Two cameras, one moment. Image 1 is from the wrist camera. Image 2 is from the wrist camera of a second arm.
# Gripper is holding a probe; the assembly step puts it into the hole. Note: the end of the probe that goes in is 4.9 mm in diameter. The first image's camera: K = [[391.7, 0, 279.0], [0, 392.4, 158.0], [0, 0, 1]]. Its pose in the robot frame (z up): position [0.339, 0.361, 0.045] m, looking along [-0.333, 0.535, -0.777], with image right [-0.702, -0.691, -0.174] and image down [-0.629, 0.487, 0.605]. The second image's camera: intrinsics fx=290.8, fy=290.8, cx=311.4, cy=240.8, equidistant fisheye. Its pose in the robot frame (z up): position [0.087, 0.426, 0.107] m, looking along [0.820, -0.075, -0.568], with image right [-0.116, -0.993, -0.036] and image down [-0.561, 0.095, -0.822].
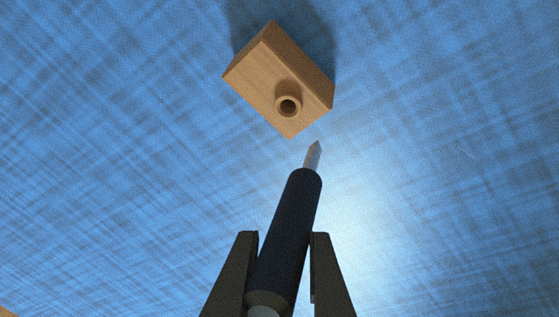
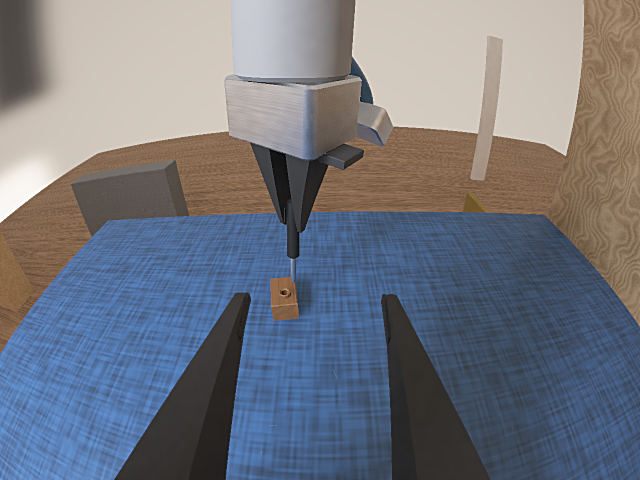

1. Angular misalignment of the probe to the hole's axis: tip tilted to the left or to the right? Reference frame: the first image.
Right
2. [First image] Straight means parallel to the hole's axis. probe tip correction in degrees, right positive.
-4
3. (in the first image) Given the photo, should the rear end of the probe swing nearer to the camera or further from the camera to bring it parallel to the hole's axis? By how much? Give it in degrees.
9° further
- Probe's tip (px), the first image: [317, 141]
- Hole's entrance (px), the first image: [287, 107]
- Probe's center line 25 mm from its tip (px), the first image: [307, 175]
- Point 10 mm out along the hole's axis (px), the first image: [283, 120]
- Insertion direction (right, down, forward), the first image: [0.17, -0.61, 0.78]
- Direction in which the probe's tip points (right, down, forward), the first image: [0.21, -0.47, 0.86]
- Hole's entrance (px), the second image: [284, 291]
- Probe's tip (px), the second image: [293, 283]
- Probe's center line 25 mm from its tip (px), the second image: [293, 259]
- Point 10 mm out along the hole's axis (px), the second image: [283, 284]
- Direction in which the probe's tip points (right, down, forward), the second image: [-0.03, 0.90, 0.44]
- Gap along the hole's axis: 20.3 mm
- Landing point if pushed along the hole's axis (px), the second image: [294, 298]
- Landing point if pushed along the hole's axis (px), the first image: [322, 113]
